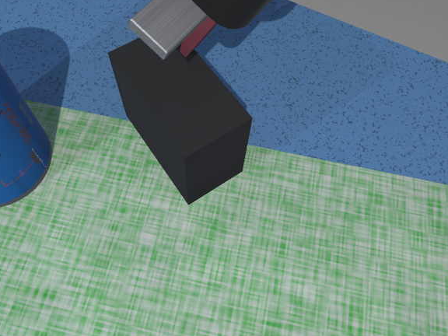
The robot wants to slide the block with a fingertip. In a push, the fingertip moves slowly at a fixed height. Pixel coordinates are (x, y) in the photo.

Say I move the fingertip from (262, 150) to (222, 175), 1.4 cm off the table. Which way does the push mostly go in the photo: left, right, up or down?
left

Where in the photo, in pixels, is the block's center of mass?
(180, 116)

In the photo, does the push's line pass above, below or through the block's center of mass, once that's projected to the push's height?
Below it

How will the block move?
It slides, and turns clockwise by about 20° (seen from above).
